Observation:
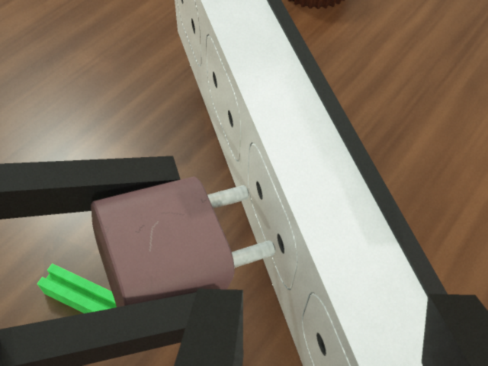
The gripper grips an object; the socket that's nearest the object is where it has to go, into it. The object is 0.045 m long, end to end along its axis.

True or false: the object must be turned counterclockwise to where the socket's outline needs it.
True
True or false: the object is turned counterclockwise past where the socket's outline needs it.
False
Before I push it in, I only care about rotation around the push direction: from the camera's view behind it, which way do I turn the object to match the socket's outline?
Counterclockwise
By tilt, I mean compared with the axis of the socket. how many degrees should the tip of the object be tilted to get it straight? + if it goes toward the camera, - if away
+10.9°
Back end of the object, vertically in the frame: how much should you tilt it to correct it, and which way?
1.5°, up
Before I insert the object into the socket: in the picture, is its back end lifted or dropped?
Dropped
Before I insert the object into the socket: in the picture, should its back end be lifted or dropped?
Lifted
